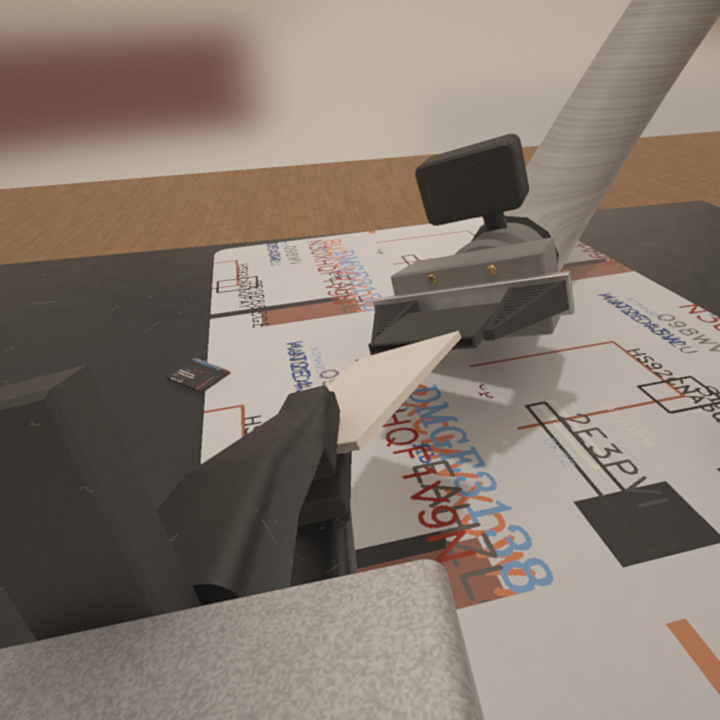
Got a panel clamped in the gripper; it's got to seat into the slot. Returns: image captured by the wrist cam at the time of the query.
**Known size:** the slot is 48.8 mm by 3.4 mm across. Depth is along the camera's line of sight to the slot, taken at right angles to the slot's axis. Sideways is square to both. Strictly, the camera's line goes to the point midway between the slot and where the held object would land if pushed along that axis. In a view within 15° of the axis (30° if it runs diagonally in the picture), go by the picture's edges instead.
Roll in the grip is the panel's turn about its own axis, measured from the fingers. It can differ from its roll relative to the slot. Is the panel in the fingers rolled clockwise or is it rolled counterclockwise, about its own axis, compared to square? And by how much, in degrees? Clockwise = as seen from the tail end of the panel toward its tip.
Counterclockwise, 10 degrees
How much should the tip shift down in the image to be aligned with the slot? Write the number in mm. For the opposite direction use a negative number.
+2.6
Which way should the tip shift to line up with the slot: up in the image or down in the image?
Down
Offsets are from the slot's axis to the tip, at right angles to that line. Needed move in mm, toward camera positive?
-2.3 mm
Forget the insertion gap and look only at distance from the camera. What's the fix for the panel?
Move it away from the camera.
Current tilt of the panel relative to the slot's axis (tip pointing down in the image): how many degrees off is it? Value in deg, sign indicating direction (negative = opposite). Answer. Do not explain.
0
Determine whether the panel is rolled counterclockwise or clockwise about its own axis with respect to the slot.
Counterclockwise
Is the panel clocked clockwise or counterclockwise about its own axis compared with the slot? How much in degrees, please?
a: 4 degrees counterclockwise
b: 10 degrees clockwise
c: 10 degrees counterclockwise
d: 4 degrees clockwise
c
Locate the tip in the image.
(407, 348)
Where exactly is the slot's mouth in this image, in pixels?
(419, 346)
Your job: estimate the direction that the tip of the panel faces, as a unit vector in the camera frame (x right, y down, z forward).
[0.46, -0.37, 0.80]
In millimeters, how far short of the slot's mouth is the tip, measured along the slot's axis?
12.2 mm
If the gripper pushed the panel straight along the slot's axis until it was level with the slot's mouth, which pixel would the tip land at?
(418, 338)
